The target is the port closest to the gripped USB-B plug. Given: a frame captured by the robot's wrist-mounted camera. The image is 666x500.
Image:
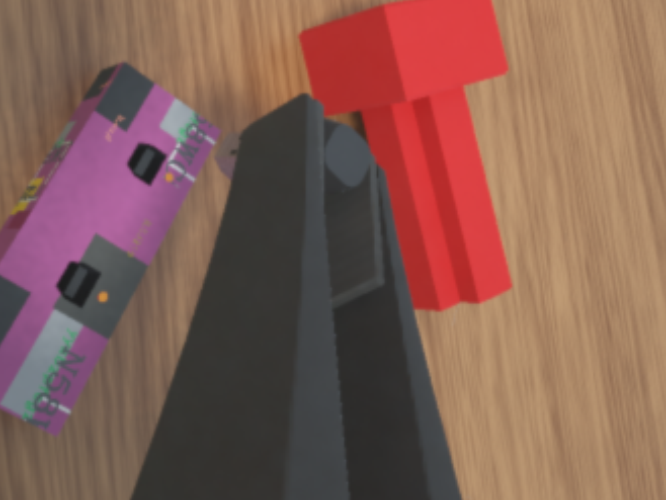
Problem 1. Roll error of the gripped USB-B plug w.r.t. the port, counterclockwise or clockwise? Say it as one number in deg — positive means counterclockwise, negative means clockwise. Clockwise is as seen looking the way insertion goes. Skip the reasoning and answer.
-3
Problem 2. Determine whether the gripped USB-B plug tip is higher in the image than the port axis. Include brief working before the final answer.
Tip at (232, 156), port at (145, 162)
Gap along the axis ≈ 41.7 mm
Pushed straight in, it lands at (141, 169)
Its miss has a component of 6.7 px toward the bottom of the picture
Scale that way ≈ 4.41 px/mm
Offset = 6.7 / 4.41 = 1.5 mm
Final answer: no
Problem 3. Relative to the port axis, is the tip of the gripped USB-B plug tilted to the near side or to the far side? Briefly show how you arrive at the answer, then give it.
Tip at (232, 156)
30 mm back along its center line: (340, 155)
If it were straight, that would be at (323, 143)
The difference has a component of 15.5 px to the far side
At about 4.88 px/mm, that's 15.5 / 4.88 = 3.2 mm
Its back end leans asin(3.2 / 30) = 6° that way, so its tip points to the near side
Final answer: near side
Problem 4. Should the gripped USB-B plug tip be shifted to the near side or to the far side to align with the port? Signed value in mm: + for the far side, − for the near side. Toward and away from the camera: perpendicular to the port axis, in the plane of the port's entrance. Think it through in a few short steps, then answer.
Tip at (232, 156), port at (145, 162)
Gap along the axis ≈ 41.7 mm
Pushed straight in, it lands at (141, 169)
Its miss has a component of 5.9 px to the near side
Scale that way ≈ 4.08 px/mm
Offset = 5.9 / 4.08 = 1.4 mm
Final answer: +1.4
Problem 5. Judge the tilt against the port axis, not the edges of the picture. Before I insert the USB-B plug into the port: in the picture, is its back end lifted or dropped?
Dropped
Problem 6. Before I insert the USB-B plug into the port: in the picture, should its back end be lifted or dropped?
Lifted
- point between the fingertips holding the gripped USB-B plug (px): (314, 145)
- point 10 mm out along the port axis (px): (165, 158)
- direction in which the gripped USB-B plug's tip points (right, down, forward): [-0.67, 0.09, 0.74]
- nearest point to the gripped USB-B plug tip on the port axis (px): (238, 147)
